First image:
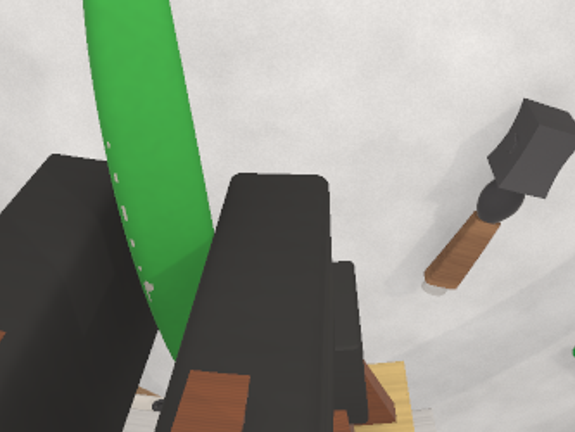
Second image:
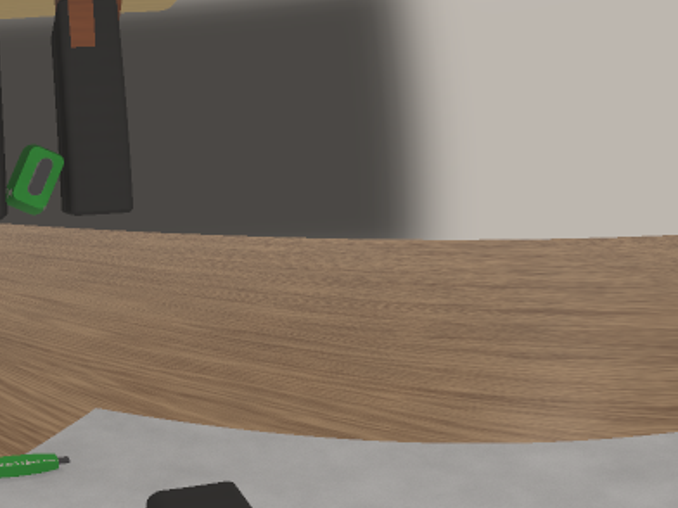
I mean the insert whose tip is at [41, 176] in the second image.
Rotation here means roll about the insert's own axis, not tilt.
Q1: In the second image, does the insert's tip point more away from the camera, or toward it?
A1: Toward
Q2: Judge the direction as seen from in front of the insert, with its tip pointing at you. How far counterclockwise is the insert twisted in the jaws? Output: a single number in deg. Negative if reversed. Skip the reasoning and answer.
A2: -26.0
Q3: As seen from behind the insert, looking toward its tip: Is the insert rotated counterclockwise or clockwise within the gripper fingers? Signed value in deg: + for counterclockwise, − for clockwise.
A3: 26.0
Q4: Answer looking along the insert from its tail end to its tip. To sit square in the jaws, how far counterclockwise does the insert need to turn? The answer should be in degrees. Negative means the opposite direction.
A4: -26.0
